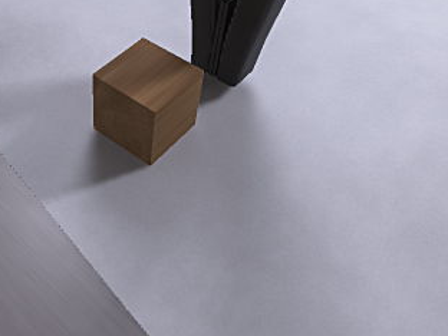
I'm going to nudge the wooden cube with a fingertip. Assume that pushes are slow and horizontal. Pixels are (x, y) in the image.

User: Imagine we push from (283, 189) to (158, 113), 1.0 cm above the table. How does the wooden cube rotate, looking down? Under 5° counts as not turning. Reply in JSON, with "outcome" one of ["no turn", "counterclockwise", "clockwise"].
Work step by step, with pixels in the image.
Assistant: In the image, it goes mostly left.
The center of mass is at (146, 100). Projected to the push's height, it's at (146, 105).
The push's line passes through the center of mass.
Pushing left, through the center of mass, slides it with almost no turn.
Answer: {"outcome": "no turn"}
